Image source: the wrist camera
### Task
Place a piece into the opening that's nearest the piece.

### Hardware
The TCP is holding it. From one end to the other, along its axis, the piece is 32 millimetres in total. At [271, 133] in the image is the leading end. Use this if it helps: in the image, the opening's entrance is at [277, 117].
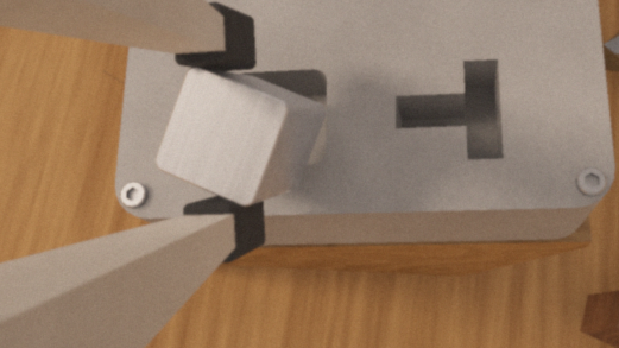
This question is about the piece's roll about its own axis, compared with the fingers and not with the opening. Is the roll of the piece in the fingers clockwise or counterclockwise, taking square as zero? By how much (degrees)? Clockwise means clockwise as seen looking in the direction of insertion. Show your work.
Across its leading end, its midline runs from [254, 175] to [287, 89]
Square in the fingers, that would run from [273, 179] to [268, 86]
So it's rolled about 25° clockwise
So: Clockwise, 25°

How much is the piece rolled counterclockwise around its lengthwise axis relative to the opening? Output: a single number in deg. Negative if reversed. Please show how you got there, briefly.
Across its leading end, its midline runs from [254, 175] to [287, 89]
Matched to the opening, that would run from [273, 179] to [268, 86]
So it's rolled about 25° clockwise
So: -25

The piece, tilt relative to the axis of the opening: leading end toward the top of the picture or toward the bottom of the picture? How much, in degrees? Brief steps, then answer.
Leading end at [271, 133]
30 mm back along its center line: [224, 135]
If it were straight, that would be at [232, 85]
The difference has a component of 46.9 px toward the bottom of the picture
At about 4.97 px/mm, that's 46.9 / 4.97 = 9.4 mm
Its tail end leans asin(9.4 / 30) = 18° that way, so its leading end points toward the top of the picture
So: Up, 18°

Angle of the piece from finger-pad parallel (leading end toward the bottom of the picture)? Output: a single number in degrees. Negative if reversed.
0

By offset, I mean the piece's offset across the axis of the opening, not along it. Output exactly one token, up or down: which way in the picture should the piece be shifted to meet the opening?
up

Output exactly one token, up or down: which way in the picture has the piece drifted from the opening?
down

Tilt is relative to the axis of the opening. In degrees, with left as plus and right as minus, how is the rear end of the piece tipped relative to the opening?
+3°
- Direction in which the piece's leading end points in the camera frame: [0.18, -0.03, 0.98]
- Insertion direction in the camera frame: [0.13, 0.29, 0.95]
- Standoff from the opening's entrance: 5.7 mm
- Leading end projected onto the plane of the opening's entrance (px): [276, 140]
